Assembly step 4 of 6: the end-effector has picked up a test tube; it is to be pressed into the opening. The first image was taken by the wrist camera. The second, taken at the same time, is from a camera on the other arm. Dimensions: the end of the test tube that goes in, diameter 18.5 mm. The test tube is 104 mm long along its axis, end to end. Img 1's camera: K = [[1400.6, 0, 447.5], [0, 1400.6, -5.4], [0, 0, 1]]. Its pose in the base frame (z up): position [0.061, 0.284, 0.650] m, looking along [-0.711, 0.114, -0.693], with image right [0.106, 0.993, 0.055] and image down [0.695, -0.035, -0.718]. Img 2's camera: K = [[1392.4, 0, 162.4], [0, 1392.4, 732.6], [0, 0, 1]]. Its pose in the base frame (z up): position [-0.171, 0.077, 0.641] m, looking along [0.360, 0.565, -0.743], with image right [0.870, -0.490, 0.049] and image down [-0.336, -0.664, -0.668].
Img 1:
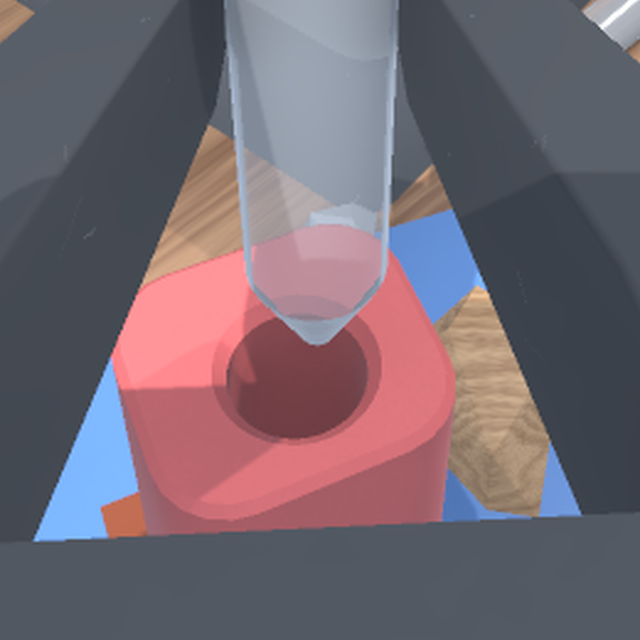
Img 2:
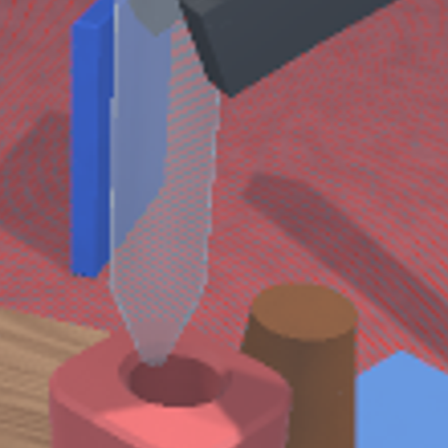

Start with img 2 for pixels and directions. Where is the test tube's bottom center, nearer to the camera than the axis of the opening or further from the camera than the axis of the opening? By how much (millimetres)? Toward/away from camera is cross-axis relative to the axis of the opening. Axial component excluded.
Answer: further, 0.6 mm
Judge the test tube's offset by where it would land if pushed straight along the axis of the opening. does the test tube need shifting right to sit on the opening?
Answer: yes
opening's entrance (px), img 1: (297, 366)
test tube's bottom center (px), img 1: (317, 330)
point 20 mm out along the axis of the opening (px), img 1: (294, 282)
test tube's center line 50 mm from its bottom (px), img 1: (313, 86)
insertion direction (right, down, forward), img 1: [-0.05, 0.72, 0.69]
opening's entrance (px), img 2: (175, 374)
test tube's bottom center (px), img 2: (153, 359)
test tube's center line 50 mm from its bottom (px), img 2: (165, 111)
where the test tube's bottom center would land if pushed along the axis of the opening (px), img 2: (152, 370)
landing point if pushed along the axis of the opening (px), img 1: (317, 341)
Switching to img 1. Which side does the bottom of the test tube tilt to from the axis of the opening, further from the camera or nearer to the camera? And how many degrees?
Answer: 0.0°
